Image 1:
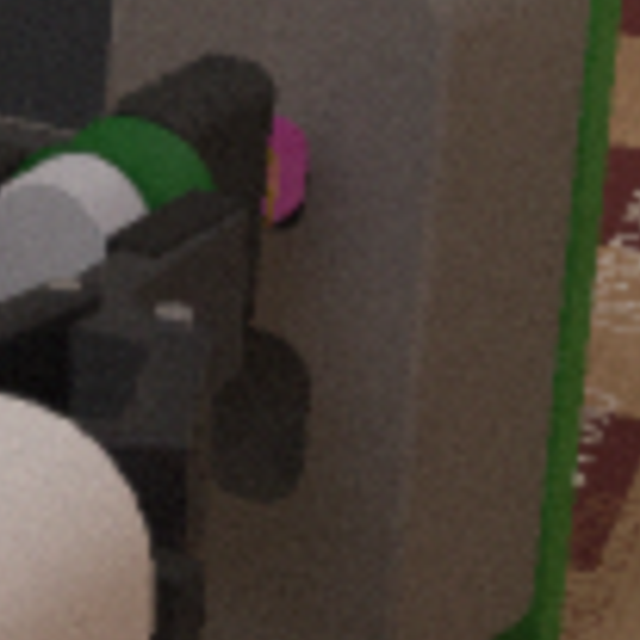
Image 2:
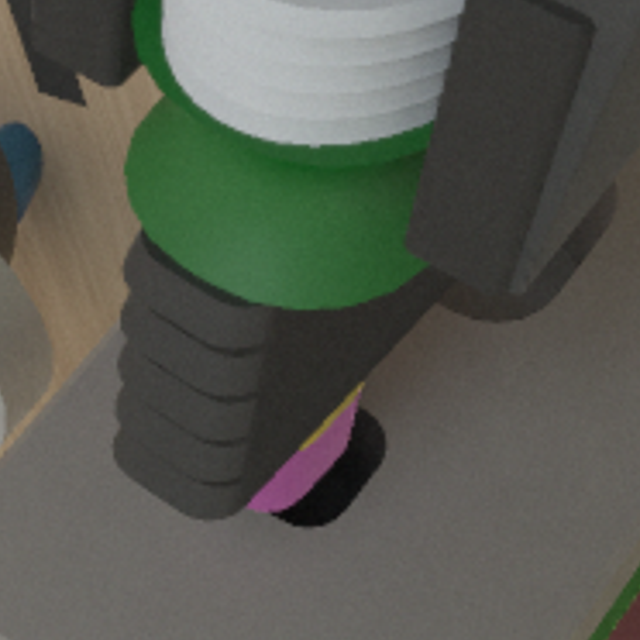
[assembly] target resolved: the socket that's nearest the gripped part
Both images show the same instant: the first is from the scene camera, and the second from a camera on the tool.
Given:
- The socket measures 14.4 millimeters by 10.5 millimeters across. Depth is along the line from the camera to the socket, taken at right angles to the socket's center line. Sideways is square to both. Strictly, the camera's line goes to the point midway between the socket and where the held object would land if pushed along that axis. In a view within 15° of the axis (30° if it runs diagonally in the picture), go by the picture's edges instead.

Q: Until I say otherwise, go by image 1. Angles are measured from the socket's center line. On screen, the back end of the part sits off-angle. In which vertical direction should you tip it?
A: Up

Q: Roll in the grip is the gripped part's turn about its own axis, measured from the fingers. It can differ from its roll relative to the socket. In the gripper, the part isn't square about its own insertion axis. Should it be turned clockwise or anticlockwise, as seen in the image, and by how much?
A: anticlockwise, 3°

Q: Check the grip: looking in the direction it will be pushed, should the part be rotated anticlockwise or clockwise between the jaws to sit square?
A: It should be rotated anticlockwise between the jaws.

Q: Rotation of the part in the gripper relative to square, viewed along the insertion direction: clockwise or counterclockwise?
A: Clockwise

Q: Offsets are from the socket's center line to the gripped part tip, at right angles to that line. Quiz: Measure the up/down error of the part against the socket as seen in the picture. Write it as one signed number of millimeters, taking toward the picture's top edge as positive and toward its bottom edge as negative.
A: +2 mm

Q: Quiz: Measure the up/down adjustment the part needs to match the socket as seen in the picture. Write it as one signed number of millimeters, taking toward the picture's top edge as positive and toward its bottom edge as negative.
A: -2 mm

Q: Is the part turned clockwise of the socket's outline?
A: Yes.

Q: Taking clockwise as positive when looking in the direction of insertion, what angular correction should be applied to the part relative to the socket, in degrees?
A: -3°

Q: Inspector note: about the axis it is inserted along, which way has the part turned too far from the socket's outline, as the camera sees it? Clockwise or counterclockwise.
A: clockwise

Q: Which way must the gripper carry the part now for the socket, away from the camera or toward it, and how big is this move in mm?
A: Away from the camera, 4 mm.

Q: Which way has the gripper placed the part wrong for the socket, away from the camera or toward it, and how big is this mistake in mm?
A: Toward the camera, 4 mm.
